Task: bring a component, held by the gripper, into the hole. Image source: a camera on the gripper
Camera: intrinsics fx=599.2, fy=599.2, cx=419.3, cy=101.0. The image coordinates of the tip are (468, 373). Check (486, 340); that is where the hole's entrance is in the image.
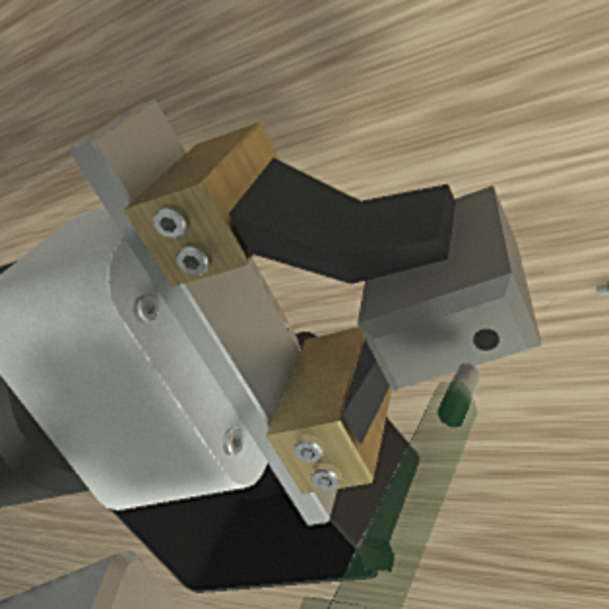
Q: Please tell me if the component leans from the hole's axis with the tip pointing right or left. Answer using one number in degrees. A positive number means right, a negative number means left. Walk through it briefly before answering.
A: Tip at (468, 373)
30 mm back along its center line: (379, 577)
If it were straight, that would be at (486, 601)
The difference has a component of 105.7 px left
At about 9.88 px/mm, that's 105.7 / 9.88 = 10.7 mm
Its tail end leans asin(10.7 / 30) = 21° that way, so its tip points right
Final answer: +21
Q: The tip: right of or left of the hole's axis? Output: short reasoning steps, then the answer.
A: Tip at (468, 373), hole at (486, 340)
Gap along the axis ≈ 7.1 mm
Pushed straight in, it lands at (466, 339)
Its miss has a component of 19.6 px left
Scale that way ≈ 6.35 px/mm
Offset = 19.6 / 6.35 = 3.1 mm
Final answer: left
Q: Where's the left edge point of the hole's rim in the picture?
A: (472, 341)
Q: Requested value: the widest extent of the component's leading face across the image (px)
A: 26 px
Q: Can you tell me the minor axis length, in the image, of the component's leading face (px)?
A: 19 px
